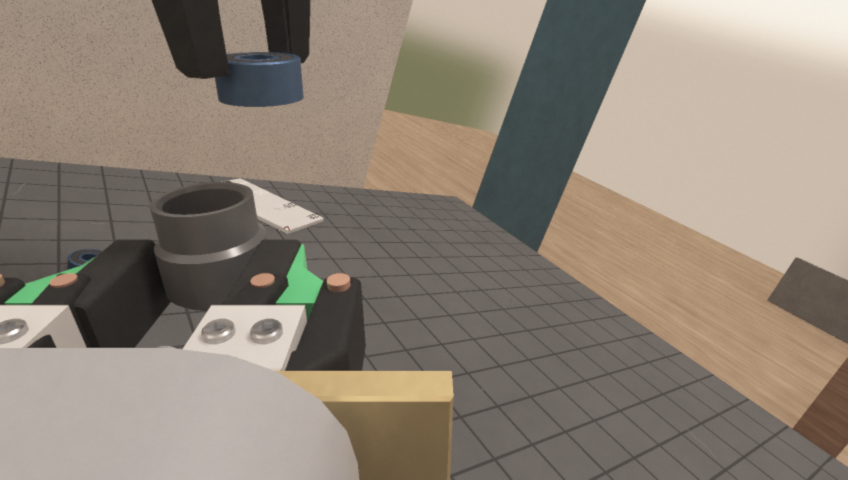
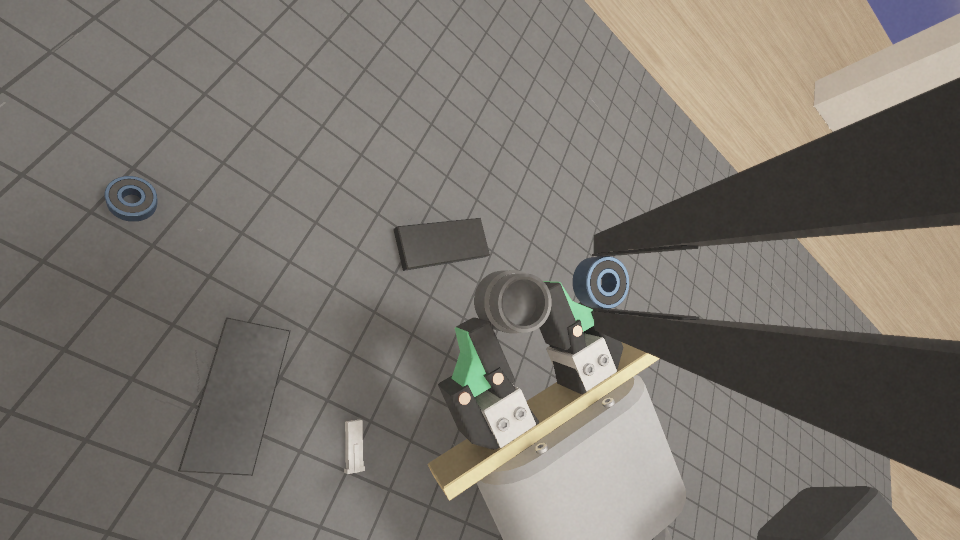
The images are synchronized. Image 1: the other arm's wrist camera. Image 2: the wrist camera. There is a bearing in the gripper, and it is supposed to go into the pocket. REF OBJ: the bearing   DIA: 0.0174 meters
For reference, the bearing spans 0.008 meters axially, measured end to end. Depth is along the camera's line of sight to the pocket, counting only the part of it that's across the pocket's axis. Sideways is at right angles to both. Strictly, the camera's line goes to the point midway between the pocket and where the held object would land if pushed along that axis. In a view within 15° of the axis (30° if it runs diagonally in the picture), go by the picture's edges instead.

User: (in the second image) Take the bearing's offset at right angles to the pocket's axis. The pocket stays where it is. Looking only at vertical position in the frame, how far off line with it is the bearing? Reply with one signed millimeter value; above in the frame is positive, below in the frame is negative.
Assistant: +8.5 mm
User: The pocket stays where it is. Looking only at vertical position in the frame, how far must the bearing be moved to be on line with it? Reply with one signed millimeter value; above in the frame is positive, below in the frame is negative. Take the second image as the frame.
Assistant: -8.5 mm
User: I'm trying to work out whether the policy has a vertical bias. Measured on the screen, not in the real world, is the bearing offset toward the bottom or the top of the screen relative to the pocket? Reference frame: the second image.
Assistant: Top
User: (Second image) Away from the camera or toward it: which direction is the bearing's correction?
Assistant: Toward the camera.
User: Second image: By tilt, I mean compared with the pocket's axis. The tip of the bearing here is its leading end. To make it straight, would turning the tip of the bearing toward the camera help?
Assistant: No
